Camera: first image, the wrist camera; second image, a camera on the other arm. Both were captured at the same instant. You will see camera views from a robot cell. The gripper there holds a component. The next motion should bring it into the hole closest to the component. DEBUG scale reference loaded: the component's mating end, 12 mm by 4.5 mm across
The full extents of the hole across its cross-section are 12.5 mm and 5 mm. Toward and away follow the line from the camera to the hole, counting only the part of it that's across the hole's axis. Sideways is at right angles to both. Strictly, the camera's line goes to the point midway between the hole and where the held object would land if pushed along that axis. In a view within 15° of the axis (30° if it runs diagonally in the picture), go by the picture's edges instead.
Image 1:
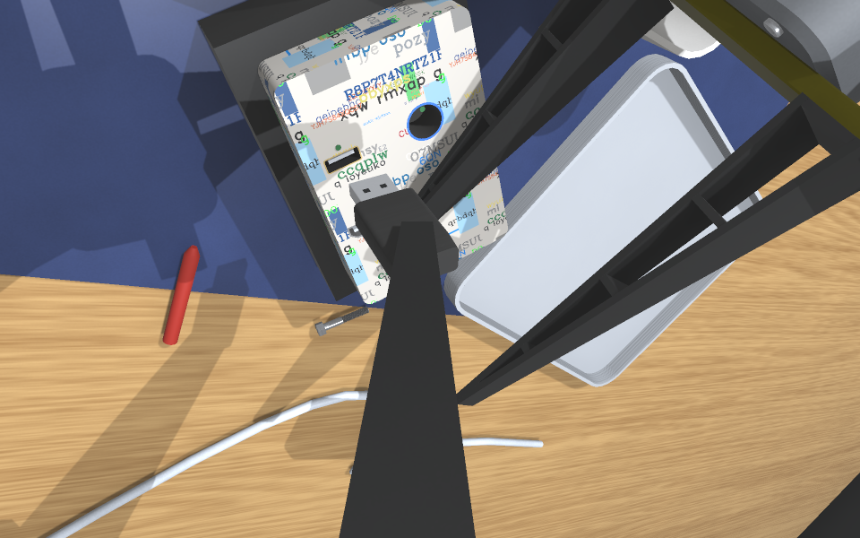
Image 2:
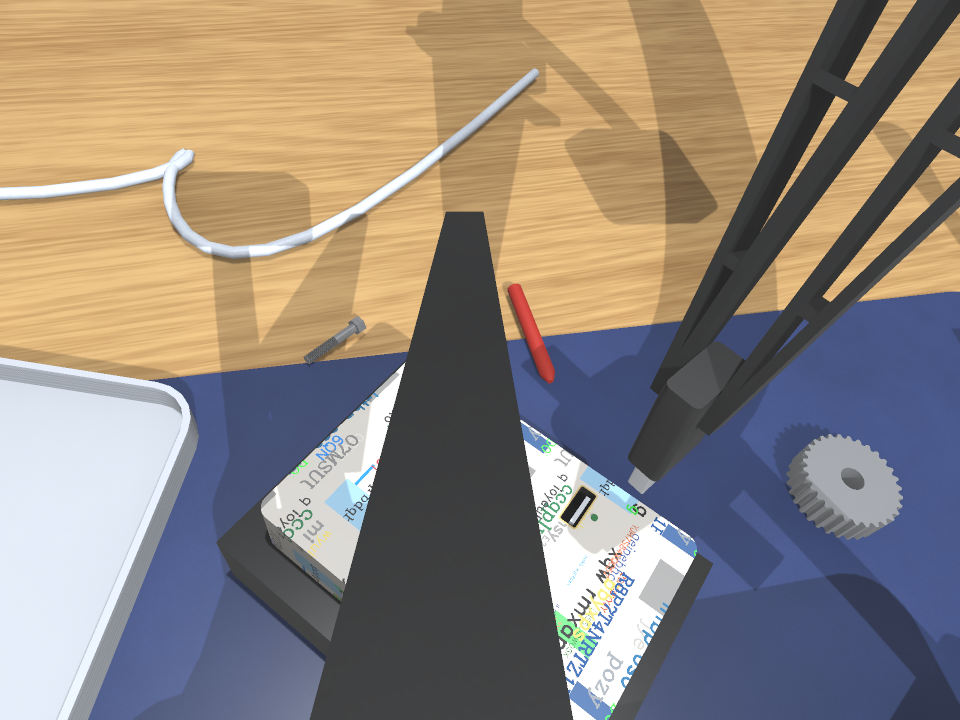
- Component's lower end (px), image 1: (368, 184)
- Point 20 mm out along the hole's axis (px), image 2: (597, 476)
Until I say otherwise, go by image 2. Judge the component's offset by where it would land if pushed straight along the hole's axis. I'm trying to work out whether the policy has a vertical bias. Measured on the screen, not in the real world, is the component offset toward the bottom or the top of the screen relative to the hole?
Bottom
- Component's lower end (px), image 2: (650, 473)
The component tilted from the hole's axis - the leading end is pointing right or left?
Right
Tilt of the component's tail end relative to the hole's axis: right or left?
Left
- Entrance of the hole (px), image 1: (342, 160)
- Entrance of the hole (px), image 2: (578, 506)
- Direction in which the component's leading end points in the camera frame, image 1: [-0.44, -0.61, 0.65]
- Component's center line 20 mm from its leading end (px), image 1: (395, 222)
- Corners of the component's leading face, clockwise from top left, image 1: (348, 183), (386, 172), (387, 185), (349, 195)
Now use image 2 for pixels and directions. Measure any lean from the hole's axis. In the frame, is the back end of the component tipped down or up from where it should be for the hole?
up
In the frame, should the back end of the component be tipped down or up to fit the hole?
down
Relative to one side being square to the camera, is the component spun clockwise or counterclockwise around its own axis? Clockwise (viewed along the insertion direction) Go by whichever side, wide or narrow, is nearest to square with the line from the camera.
Clockwise
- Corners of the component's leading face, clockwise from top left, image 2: (627, 481), (658, 453), (672, 465), (641, 495)
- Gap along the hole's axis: 34 mm
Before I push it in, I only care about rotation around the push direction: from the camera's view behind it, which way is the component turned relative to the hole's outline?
Clockwise
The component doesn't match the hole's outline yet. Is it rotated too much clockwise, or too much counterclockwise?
It's rotated too much clockwise.
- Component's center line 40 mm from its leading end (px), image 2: (707, 375)
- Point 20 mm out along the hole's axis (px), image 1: (363, 187)
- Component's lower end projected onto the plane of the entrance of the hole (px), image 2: (609, 526)
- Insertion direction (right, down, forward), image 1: [-0.43, -0.57, 0.70]
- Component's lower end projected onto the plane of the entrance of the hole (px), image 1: (331, 136)
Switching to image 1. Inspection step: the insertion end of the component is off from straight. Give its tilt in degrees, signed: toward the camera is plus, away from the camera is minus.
4°
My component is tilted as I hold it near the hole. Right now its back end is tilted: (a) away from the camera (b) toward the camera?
a
